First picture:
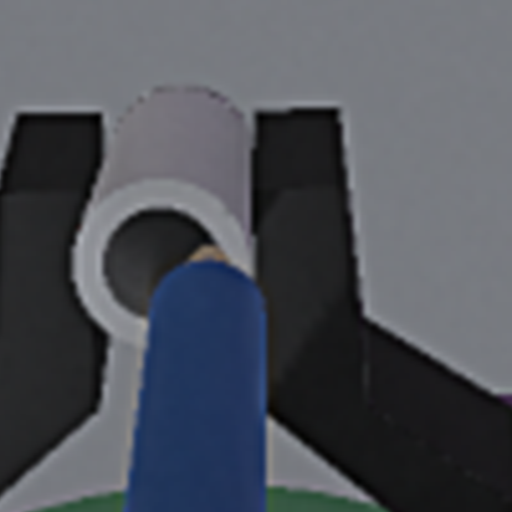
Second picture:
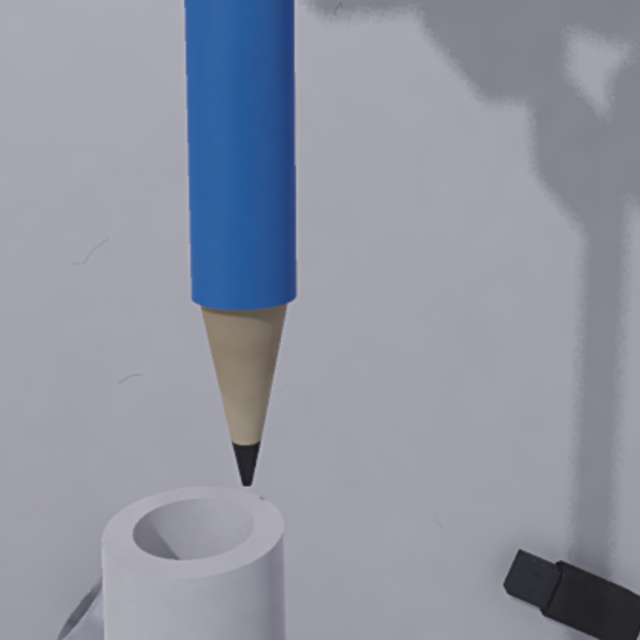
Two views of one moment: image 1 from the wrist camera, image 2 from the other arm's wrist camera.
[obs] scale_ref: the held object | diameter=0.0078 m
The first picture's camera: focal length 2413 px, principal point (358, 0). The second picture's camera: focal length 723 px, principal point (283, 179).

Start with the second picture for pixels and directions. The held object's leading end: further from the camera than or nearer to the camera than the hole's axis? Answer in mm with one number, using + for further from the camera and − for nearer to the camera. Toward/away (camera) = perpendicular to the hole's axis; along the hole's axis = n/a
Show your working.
The second picture: leading end at (247, 484), hole at (194, 526)
The first picture: leading end at (211, 244), hole at (161, 264)
Let g be the gap along the axis, d the offset away from the second picture's camera, and s the offset to the right in the second picture
s ≈ 4.0 mm
In the second picture it looks 2.6 mm out along the axis: 0.89 g + 0.45 d - 0.02 s = 2.6
In the first picture it looks -2.2 mm out along the axis: 0.27 g - 0.93 d - 0.26 s = -2.2
Solving: g = 2.1 mm, d = 1.8 mm
=> 1.8
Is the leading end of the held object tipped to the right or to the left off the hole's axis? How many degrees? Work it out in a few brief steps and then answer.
Leading end at (247, 484)
30 mm back along its center line: (240, 86)
If it were straight, that would be at (237, 88)
The difference has a component of 2.3 px to the right
At about 13.61 px/mm, that's 2.3 / 13.61 = 0.2 mm
Its tail end leans asin(0.2 / 30) = 0° that way
=> 0 degrees
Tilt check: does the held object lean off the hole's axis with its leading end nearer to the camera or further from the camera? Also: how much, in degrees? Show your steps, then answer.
Leading end at (247, 484)
30 mm back along its center line: (240, 86)
If it were straight, that would be at (237, 88)
The difference has a component of 3.1 px nearer to the camera
At about 1.46 px/mm, that's 3.1 / 1.46 = 2.1 mm
Its tail end leans asin(2.1 / 30) = 4° that way, so its leading end points further from the camera
=> further, 4 degrees
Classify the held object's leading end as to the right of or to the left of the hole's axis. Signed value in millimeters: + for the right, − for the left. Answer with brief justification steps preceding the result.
Leading end at (247, 484), hole at (194, 526)
Gap along the axis ≈ 2.1 mm
Pushed straight in, it lands at (247, 510)
Its miss has a component of 54.0 px to the right
Scale that way ≈ 13.47 px/mm
Offset = 54.0 / 13.47 = 4.0 mm
=> 4.0
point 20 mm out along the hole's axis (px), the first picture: (145, 344)
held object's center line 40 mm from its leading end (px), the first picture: (197, 468)
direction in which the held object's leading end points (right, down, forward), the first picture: [-0.04, -0.23, 0.97]
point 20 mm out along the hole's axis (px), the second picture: (186, 254)
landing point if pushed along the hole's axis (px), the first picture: (212, 237)
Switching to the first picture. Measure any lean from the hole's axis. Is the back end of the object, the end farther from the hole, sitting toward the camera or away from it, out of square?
Away from it
